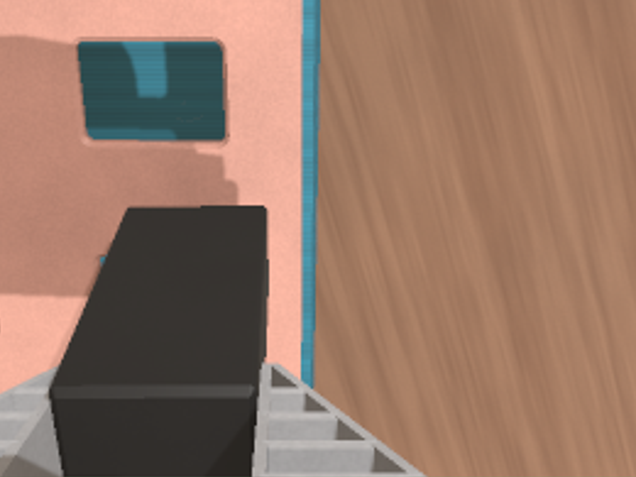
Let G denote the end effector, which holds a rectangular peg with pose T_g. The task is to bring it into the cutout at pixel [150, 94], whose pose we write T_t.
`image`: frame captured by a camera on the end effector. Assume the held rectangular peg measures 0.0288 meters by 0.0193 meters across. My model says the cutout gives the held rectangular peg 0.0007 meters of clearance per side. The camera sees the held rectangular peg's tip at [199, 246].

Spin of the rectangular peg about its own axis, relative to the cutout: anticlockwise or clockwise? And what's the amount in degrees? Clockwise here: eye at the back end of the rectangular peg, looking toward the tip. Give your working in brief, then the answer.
Across its tip, its midline runs from [136, 247] to [262, 246]
Matched to the cutout, that would run from [136, 247] to [262, 246]
So it's rolled about 0°
Answer: 0°

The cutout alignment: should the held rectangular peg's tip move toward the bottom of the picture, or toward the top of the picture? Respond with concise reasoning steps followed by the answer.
Tip at [199, 246], cutout at [150, 94]
Gap along the axis ≈ 10.3 mm
Pushed straight in, it lands at [207, 228]
Its miss has a component of 132.9 px toward the bottom of the picture
Scale that way ≈ 4.54 px/mm
Offset = 132.9 / 4.54 = 29.3 mm
Answer: Up

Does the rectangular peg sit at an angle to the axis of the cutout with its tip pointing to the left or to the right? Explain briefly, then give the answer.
Tip at [199, 246]
50 mm back along its center line: [169, 386]
If it were straight, that would be at [144, 371]
The difference has a component of 23.5 px to the right
At about 6.35 px/mm, that's 23.5 / 6.35 = 3.7 mm
Its back end leans asin(3.7 / 50) = 4° that way, so its tip points to the left
Answer: Left

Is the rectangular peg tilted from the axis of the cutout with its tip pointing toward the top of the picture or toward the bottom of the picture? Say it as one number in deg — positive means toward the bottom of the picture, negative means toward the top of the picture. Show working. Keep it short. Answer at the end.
Tip at [199, 246]
50 mm back along its center line: [169, 386]
If it were straight, that would be at [144, 371]
The difference has a component of 14.2 px toward the bottom of the picture
At about 5.52 px/mm, that's 14.2 / 5.52 = 2.6 mm
Its back end leans asin(2.6 / 50) = 3° that way, so its tip points toward the top of the picture
Answer: -3

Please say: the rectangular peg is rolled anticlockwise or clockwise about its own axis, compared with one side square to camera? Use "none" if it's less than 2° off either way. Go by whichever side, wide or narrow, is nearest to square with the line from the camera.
Anticlockwise

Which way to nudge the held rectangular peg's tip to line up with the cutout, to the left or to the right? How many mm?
Left, 10.9 mm
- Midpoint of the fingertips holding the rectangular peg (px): [170, 380]
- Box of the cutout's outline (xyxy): [72, 42, 224, 144]
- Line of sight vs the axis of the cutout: 18°
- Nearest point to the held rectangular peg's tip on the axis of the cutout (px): [138, 106]
